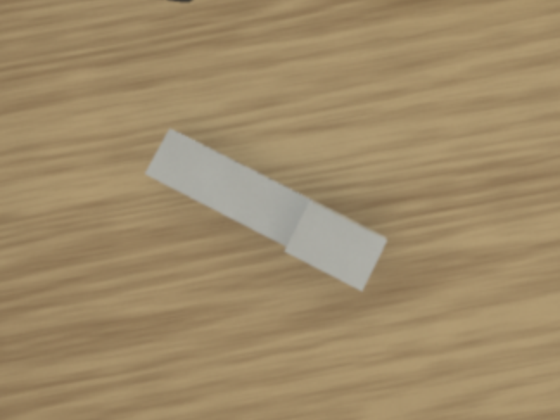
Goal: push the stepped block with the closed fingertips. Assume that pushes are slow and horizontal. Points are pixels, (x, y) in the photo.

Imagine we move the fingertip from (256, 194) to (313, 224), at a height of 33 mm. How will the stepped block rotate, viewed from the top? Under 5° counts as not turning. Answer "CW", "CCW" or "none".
none
